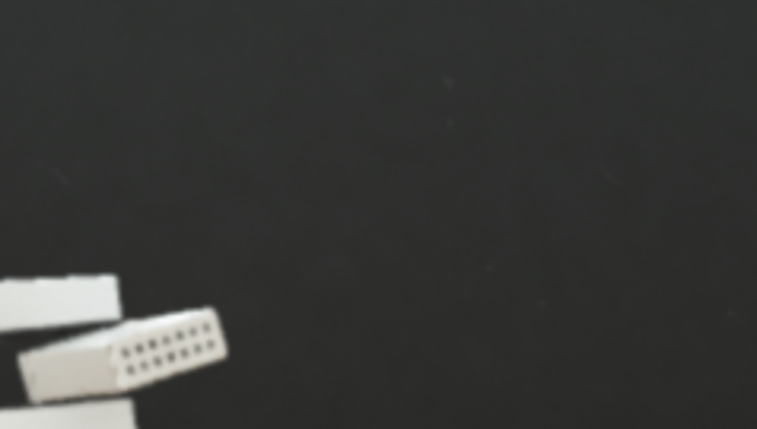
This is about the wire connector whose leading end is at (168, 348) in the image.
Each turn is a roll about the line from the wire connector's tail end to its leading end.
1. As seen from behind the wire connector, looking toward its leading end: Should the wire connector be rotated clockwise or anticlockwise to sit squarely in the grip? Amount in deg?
11 degrees anticlockwise

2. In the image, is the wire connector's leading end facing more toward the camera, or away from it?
Toward

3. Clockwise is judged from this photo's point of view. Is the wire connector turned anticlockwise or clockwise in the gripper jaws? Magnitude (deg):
11 degrees anticlockwise
